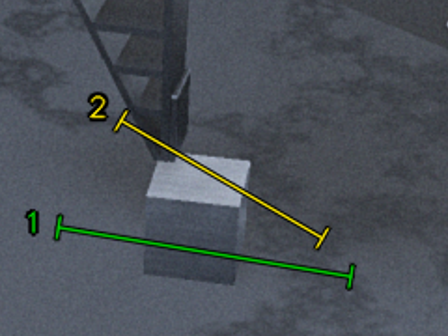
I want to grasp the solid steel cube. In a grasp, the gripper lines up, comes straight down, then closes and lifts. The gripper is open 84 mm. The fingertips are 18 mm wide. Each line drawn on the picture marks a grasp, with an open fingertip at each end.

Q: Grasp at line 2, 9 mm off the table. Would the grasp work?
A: No.
